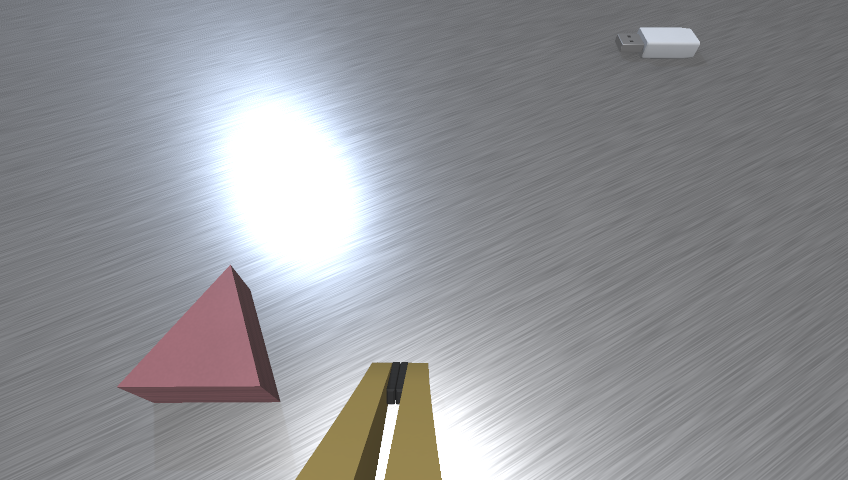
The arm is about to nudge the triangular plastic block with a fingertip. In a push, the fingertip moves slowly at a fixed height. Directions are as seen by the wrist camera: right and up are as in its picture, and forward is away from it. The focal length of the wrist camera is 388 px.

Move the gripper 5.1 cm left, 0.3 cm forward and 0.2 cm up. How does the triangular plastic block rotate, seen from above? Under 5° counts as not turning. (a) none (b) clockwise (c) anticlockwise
b
